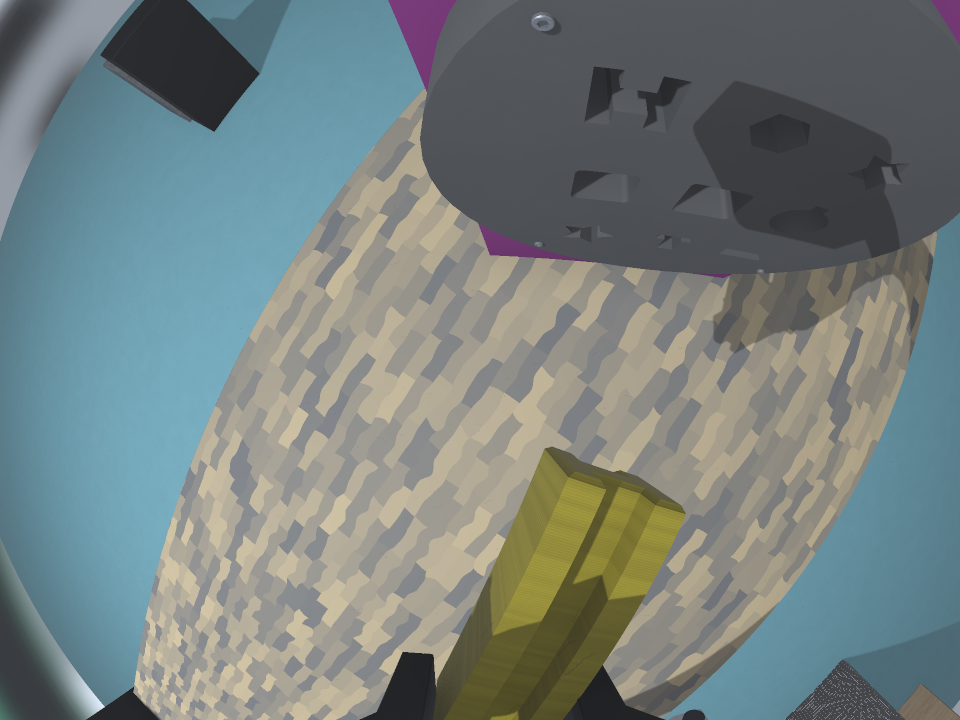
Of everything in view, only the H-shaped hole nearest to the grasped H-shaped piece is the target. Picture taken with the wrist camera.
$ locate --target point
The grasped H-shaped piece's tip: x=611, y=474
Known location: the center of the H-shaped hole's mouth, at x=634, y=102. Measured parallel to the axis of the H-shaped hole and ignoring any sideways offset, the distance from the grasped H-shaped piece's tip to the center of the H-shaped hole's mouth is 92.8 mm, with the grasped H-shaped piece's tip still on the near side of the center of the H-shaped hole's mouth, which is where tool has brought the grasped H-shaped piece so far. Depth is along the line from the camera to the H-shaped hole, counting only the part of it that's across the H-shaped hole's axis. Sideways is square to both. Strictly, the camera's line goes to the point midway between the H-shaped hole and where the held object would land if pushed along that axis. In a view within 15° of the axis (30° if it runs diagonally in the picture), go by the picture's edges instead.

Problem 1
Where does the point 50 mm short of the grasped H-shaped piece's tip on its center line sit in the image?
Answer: x=517, y=661
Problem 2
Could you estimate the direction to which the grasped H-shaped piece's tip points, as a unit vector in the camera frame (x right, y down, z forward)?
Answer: [0.36, -0.93, 0.02]
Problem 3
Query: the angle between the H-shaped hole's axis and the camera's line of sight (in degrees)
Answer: 51.4°
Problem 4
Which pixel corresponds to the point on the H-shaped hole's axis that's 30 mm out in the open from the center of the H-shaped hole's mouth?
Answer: x=641, y=198
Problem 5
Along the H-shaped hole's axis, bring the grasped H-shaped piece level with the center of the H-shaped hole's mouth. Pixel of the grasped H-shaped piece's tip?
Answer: x=618, y=76
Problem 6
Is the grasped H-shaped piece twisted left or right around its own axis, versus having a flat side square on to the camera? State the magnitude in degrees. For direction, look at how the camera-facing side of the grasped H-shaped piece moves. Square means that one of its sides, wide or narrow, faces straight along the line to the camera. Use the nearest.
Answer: Right, 23.2°
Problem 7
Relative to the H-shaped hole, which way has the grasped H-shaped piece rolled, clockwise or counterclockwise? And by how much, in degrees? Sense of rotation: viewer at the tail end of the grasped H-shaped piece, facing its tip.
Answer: Clockwise, 7.3°
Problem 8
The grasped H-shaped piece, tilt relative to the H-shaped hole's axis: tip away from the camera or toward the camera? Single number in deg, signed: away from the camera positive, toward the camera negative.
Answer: 6.5
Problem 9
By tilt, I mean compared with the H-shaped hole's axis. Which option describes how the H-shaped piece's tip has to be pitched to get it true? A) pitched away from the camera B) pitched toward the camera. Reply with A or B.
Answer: B
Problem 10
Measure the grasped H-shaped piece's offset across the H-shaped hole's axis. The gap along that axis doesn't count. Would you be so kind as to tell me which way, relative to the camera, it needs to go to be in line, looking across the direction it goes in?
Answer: Away from the camera
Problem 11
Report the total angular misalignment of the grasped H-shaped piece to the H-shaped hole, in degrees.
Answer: 16.4°
